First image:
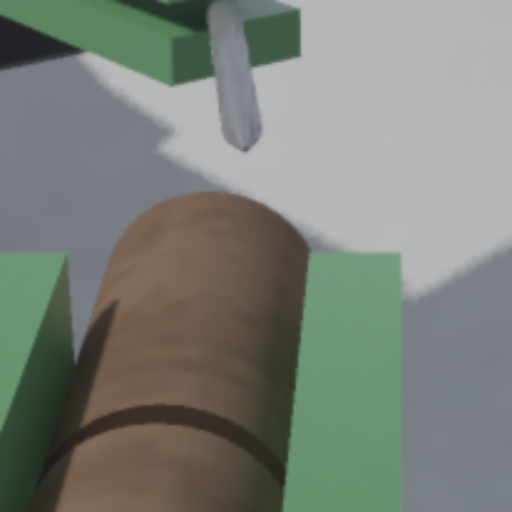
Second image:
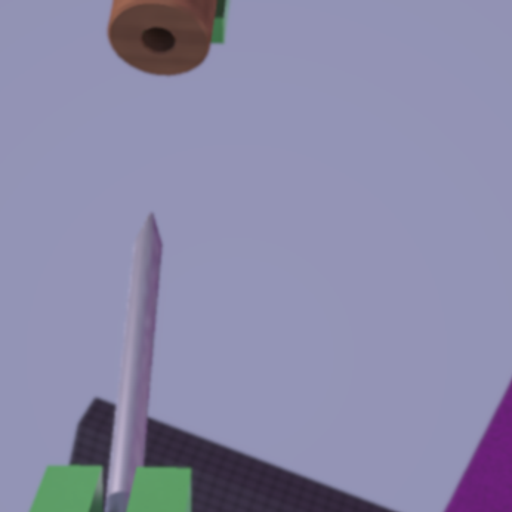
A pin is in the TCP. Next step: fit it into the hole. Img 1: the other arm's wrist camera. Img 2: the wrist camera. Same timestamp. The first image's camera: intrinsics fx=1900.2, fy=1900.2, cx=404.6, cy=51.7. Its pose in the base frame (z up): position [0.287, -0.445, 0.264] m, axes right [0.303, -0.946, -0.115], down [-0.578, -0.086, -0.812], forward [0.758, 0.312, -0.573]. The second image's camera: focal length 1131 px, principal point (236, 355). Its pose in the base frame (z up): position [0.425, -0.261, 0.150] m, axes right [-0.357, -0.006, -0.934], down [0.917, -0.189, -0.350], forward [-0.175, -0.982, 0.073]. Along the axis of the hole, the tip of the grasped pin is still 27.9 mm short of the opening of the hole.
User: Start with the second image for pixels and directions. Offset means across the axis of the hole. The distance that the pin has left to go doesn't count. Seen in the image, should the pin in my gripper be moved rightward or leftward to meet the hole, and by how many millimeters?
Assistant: Leftward, 2.6 mm
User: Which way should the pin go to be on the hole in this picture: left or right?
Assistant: left
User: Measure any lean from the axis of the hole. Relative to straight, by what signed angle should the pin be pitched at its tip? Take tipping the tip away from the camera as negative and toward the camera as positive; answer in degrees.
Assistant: +8°
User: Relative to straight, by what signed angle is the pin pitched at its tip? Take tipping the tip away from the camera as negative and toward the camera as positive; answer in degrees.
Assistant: -8°
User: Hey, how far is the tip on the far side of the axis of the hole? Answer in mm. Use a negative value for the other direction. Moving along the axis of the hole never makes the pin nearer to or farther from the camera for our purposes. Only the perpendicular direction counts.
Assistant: -0.8
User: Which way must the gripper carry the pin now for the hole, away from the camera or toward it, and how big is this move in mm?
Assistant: Away from the camera, 0.8 mm.
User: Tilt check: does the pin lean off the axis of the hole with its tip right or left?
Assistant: Left
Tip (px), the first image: (245, 149)
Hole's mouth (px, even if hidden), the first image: (214, 286)
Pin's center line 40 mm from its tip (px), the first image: (223, 12)
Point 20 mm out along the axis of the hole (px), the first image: (240, 158)
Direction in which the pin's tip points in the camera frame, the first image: [0.13, 0.28, -0.95]
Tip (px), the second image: (151, 213)
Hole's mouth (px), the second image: (158, 41)
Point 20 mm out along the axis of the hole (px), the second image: (137, 161)
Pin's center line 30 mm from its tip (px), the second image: (130, 426)
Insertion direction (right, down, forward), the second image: [0.09, -0.86, 0.49]
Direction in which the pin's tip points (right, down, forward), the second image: [0.02, -0.79, 0.61]
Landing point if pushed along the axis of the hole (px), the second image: (179, 40)
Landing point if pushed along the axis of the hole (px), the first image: (210, 325)
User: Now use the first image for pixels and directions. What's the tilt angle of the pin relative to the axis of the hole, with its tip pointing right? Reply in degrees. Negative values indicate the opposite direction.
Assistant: +7
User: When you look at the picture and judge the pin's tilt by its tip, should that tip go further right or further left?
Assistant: The tip should go further left.
